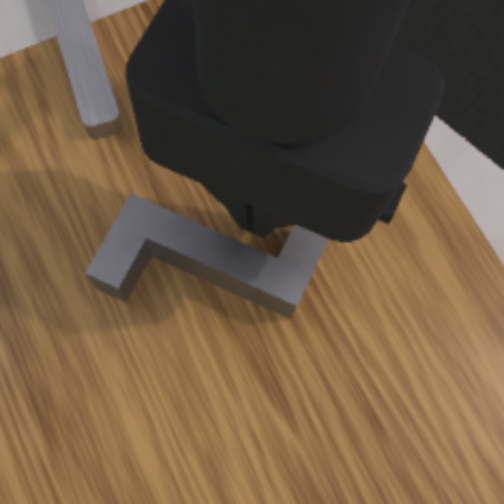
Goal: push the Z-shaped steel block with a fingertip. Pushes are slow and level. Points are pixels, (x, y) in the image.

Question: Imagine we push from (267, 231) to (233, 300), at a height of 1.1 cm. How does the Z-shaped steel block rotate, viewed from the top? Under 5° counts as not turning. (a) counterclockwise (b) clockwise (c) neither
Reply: b
